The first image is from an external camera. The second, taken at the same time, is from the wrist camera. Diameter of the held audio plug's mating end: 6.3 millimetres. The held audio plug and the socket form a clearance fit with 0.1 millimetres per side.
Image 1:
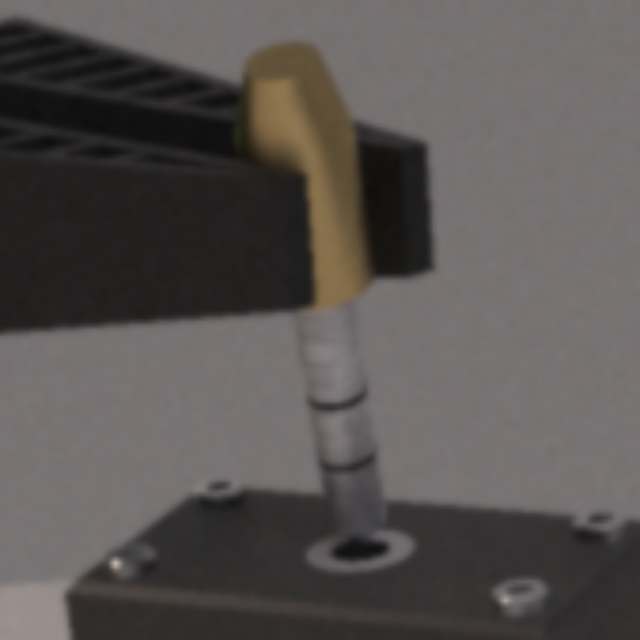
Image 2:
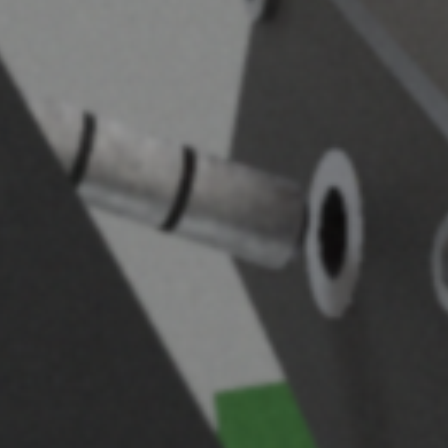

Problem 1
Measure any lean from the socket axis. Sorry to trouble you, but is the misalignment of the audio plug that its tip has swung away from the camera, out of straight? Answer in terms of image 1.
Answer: Yes
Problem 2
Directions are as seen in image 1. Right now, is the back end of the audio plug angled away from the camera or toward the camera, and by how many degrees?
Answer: Toward the camera, 12 degrees
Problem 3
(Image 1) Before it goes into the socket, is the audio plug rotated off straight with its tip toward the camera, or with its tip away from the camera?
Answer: It's rotated with its tip away from the camera.
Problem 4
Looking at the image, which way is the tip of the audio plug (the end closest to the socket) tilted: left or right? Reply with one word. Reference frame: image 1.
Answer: right
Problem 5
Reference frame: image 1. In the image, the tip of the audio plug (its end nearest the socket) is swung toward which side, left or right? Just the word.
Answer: right
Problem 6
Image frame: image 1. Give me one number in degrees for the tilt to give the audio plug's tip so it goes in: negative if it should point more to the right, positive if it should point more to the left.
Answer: +3°
